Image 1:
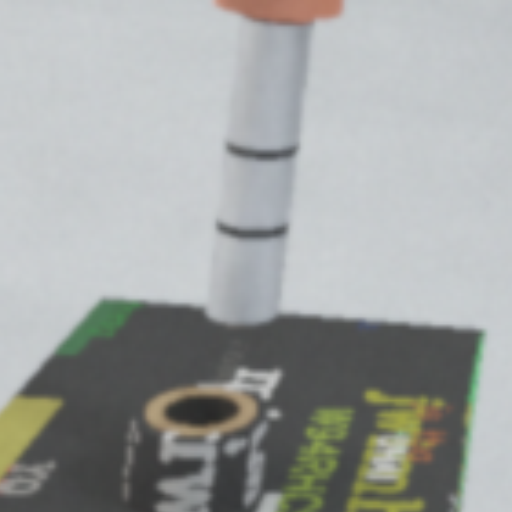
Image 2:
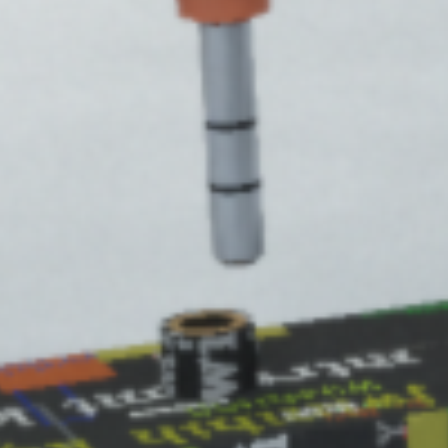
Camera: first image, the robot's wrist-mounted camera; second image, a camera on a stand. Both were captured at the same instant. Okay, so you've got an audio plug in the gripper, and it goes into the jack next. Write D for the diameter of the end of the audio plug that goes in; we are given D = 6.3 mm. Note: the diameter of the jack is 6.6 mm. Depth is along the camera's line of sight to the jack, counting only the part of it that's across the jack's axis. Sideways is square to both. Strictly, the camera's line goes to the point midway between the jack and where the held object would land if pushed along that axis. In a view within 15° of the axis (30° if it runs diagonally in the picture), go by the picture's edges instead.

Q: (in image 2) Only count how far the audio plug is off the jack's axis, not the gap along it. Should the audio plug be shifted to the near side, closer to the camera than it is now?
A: No

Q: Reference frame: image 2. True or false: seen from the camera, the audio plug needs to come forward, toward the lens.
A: False

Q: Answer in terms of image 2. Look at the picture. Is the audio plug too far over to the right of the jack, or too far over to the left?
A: right

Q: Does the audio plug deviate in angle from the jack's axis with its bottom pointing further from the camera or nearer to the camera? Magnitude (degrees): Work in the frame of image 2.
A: 0 degrees
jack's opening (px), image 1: (201, 410)
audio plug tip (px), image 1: (241, 319)
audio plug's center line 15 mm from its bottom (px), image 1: (260, 165)
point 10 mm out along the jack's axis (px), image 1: (213, 306)
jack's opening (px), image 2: (207, 322)
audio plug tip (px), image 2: (239, 261)
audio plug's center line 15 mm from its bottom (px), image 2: (231, 137)
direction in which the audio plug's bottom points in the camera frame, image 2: [0.05, 0.99, 0.15]
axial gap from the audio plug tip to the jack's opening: 7 mm
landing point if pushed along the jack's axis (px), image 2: (242, 321)
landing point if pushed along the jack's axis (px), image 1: (233, 393)
